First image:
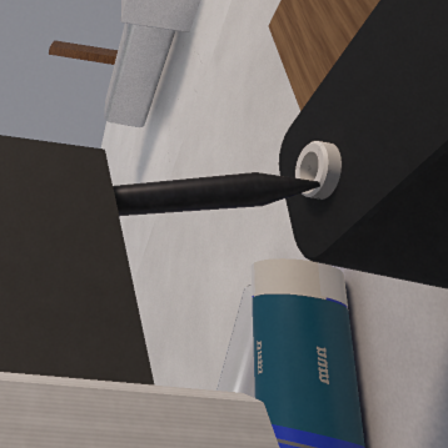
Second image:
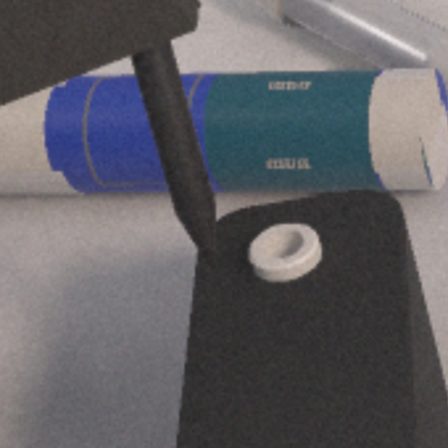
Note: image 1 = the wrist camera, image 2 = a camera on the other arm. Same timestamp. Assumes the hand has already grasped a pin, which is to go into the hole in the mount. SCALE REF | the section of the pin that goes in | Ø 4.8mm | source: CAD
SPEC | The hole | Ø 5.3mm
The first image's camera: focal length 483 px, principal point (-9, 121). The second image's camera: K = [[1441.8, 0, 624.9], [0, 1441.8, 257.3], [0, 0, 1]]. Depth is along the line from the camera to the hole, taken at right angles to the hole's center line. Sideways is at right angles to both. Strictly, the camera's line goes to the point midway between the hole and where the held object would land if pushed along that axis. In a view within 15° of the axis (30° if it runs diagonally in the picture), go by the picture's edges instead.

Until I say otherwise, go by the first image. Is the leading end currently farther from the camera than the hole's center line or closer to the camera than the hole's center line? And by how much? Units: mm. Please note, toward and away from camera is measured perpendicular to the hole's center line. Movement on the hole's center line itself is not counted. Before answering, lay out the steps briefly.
The first image: leading end at (319, 184), hole at (308, 168)
The second image: leading end at (212, 266), hole at (282, 244)
Let g be the gap along the axis, d the offset away from the first image's camera, and s the offset downward in the first image
s ≈ 2.0 mm
In the first image it looks -1.5 mm out along the axis: 0.9 g + 0.44 d - 0.01 s = -1.5
In the second image it looks -8.7 mm across the axis (right is positive): 0.82 d - 0.57 s = -8.7
Solving: g = 2.9 mm, d = -9.2 mm
Answer: 9.2 mm closer

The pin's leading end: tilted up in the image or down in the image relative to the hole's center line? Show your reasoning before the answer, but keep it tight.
Leading end at (319, 184)
20 mm back along its center line: (164, 196)
If it were straight, that would be at (168, 156)
The difference has a component of 42.4 px down in the image
At about 6.79 px/mm, that's 42.4 / 6.79 = 6.2 mm
Its back end leans asin(6.2 / 20) = 18° that way, so its leading end points up in the image
Answer: Up

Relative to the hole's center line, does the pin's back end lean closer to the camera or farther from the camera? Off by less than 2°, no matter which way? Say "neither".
Farther

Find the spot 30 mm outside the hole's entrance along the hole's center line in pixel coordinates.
(111, 132)

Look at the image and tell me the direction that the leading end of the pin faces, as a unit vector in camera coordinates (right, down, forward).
[0.90, -0.15, -0.40]

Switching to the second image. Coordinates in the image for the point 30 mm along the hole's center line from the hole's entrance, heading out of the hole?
(216, 40)

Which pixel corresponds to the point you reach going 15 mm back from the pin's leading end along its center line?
(178, 146)

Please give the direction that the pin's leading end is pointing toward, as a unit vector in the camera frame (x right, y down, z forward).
[0.18, 0.94, 0.30]

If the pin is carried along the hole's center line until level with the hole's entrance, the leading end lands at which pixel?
(218, 283)

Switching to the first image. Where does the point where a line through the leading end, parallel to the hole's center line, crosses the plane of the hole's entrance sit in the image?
(341, 188)

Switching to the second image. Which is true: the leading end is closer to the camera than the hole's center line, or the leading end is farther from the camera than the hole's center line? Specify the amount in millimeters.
3.3 mm closer

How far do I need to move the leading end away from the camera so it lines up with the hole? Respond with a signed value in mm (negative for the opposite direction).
3.3
